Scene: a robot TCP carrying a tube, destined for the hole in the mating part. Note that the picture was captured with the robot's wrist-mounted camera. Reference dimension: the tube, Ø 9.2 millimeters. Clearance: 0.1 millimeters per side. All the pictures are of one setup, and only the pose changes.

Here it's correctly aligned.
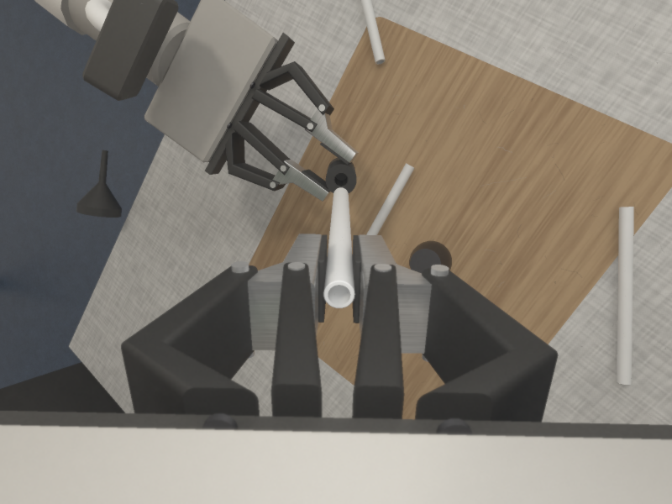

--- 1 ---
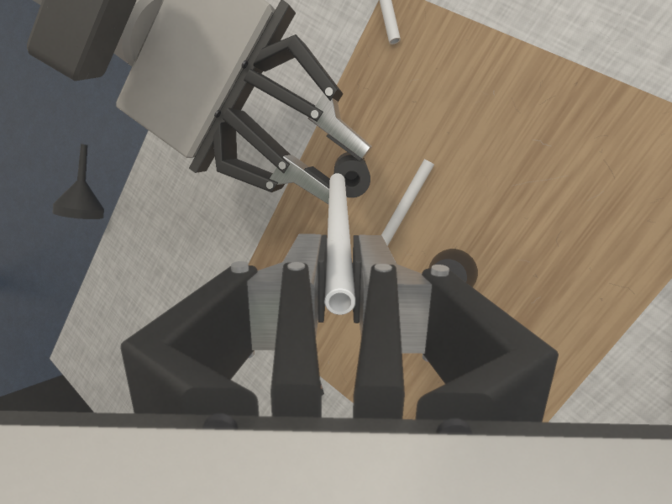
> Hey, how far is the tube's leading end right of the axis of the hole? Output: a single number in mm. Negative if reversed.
-9
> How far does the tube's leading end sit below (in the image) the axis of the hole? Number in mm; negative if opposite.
0
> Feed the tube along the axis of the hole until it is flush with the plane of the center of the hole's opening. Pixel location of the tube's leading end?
(337, 180)

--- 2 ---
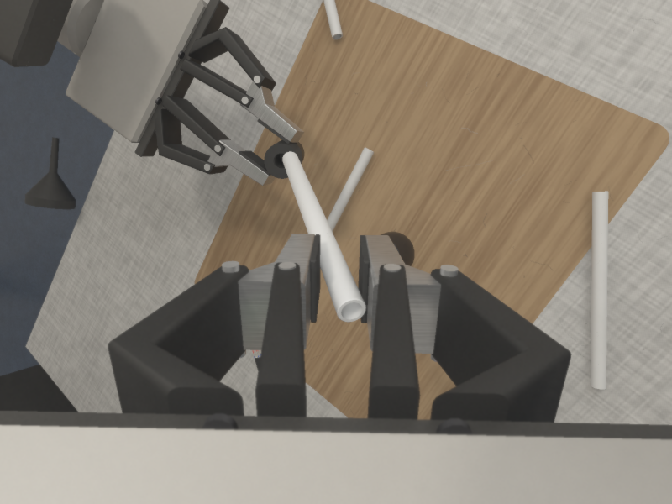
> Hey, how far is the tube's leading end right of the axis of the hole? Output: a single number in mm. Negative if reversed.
10
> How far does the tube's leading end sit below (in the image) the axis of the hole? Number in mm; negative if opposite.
-5
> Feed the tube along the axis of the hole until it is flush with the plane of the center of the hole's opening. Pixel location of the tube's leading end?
(296, 153)

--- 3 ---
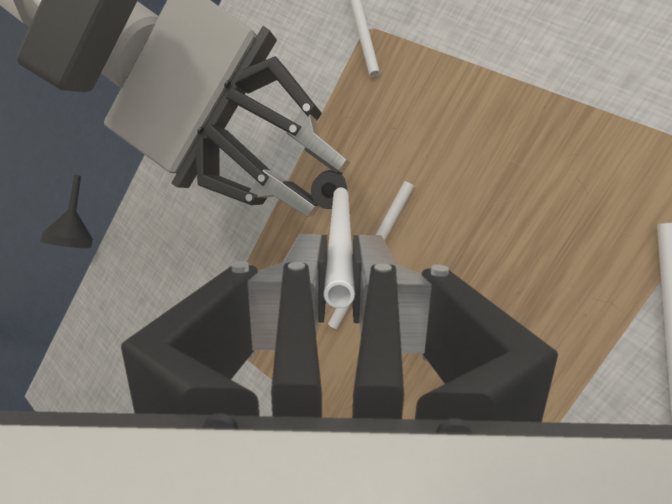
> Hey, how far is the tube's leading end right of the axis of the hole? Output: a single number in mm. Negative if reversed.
7
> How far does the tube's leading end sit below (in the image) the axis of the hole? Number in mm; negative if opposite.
2
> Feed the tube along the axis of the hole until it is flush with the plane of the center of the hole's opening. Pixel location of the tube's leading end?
(340, 194)

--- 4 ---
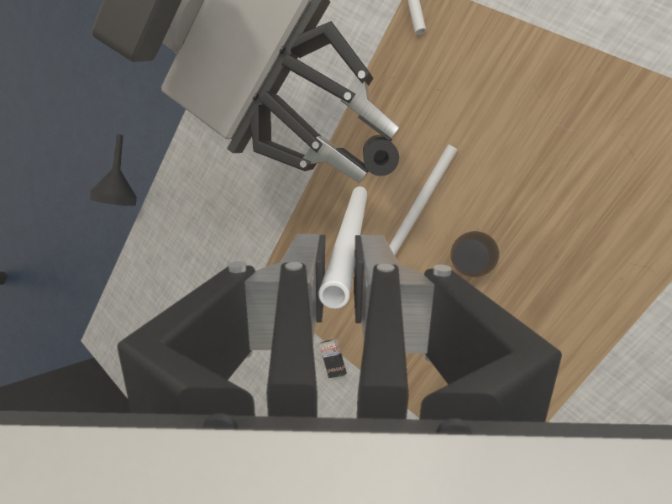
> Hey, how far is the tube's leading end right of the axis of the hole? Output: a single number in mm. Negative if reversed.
-14
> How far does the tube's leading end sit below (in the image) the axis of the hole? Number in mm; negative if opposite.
19
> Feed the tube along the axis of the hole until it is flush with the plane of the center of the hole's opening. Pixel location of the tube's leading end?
(359, 186)

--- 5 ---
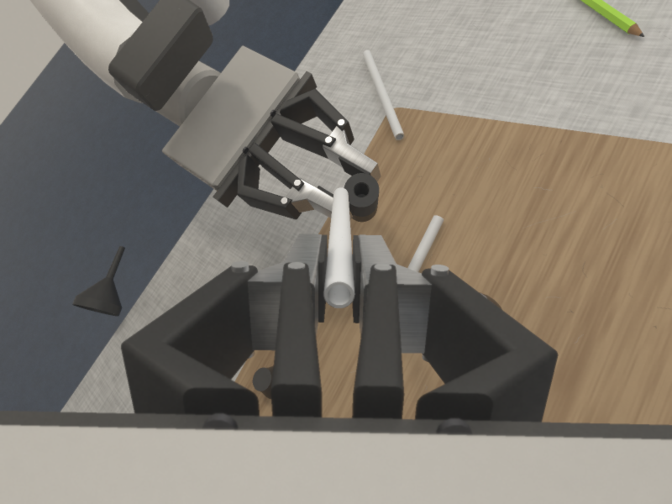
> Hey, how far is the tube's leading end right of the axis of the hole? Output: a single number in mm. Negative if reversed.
-13
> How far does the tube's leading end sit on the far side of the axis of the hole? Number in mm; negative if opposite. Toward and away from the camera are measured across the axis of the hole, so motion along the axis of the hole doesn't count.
-6
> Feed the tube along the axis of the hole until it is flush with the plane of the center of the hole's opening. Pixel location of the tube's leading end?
(342, 200)

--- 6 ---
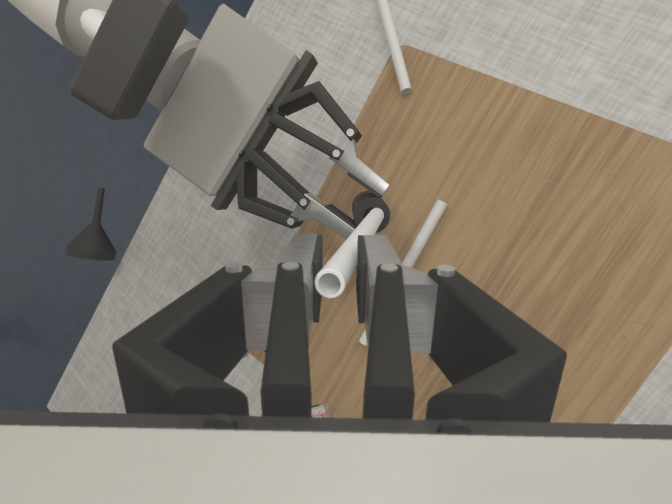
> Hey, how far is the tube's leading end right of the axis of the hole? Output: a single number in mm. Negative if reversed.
3
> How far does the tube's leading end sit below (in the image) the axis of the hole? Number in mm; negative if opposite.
0
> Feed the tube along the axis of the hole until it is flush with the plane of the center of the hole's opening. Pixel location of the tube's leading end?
(376, 215)

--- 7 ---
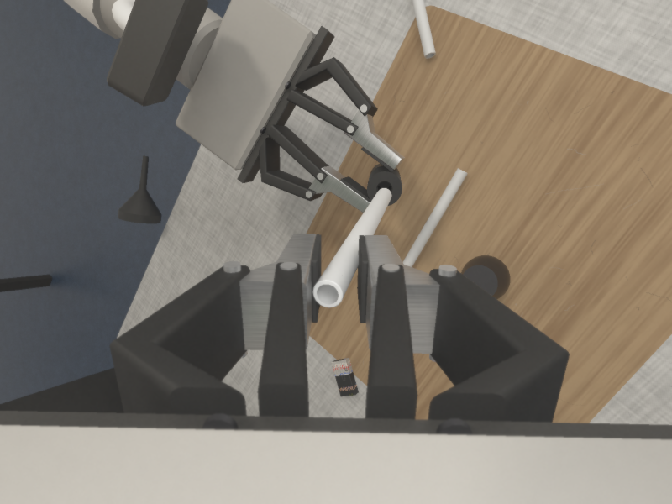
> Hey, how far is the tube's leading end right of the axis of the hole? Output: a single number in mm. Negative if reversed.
0
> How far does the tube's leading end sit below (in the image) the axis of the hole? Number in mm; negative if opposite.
0
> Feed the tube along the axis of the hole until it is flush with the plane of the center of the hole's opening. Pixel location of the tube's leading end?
(384, 189)
